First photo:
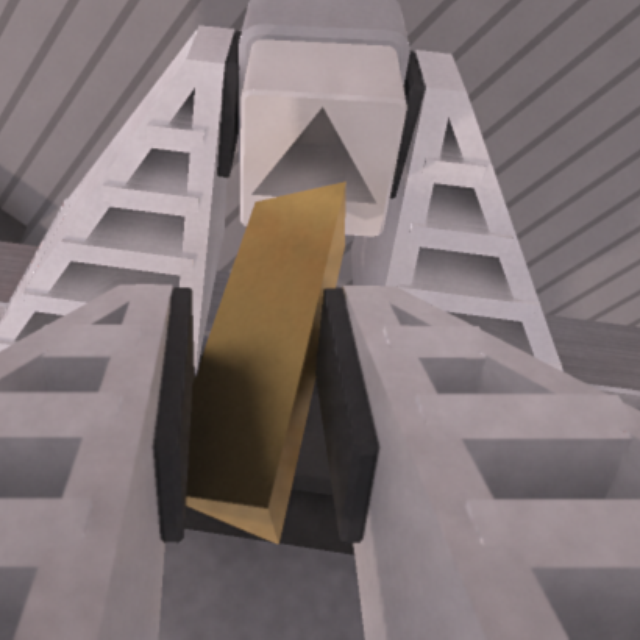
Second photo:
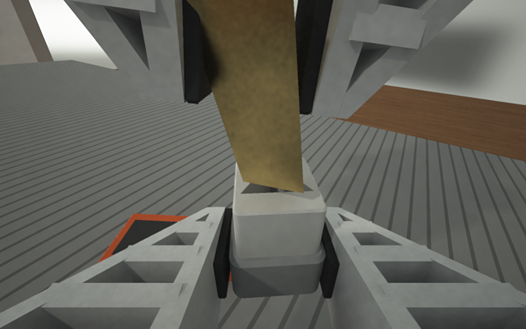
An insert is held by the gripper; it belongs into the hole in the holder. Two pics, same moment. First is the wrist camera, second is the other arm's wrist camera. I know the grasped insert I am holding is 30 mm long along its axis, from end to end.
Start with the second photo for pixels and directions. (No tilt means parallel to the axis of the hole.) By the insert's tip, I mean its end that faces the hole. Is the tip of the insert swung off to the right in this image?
Yes.
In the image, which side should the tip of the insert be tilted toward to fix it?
Left
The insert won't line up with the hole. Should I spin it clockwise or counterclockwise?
Spin it 26° counterclockwise.
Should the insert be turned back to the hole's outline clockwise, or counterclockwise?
counterclockwise
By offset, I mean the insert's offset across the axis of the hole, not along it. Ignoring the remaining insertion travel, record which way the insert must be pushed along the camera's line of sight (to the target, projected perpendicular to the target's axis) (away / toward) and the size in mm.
Away, 3 mm
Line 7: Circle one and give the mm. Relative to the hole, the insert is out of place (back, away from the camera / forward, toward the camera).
Forward, toward the camera, 3 mm
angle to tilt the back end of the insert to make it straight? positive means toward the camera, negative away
-14°
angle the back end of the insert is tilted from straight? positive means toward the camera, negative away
+14°
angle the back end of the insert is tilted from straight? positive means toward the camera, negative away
+14°
